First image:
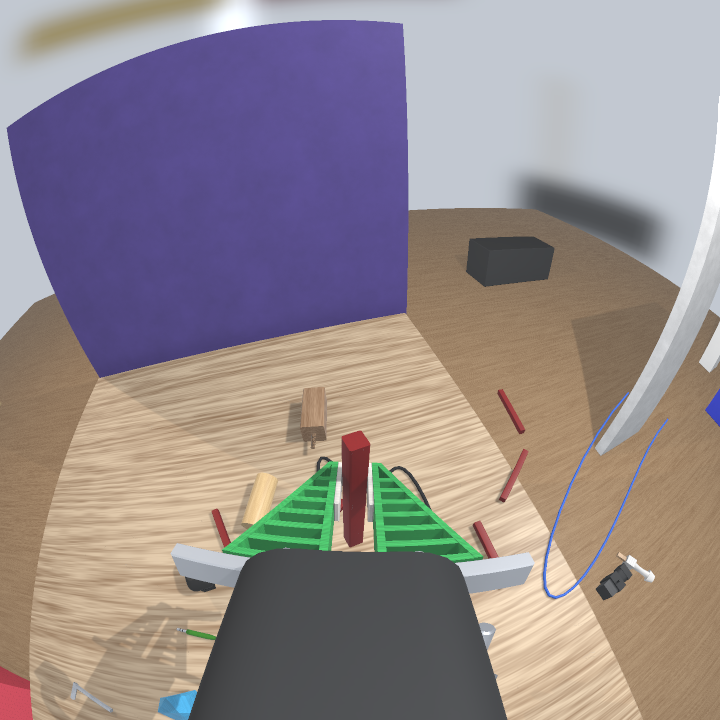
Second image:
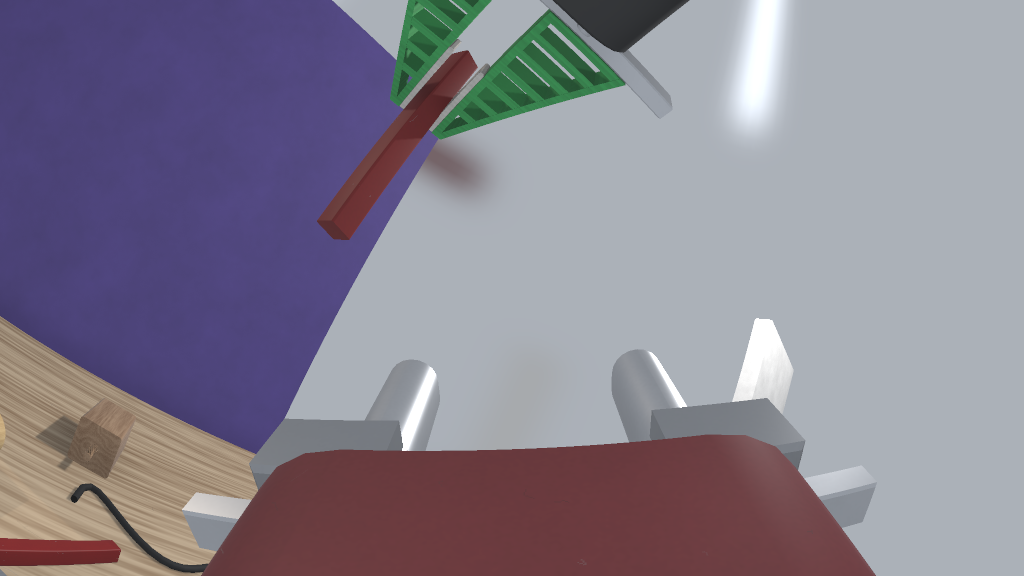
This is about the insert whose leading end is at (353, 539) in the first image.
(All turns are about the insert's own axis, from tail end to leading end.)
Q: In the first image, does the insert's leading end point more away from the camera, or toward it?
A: away
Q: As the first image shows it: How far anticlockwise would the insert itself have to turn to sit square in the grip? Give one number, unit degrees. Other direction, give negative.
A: -27
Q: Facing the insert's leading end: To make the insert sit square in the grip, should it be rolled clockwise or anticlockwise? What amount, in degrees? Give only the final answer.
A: 27° anticlockwise
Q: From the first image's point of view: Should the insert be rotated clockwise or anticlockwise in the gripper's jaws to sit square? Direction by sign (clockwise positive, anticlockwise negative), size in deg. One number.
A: 27
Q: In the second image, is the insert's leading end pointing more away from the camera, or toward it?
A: toward
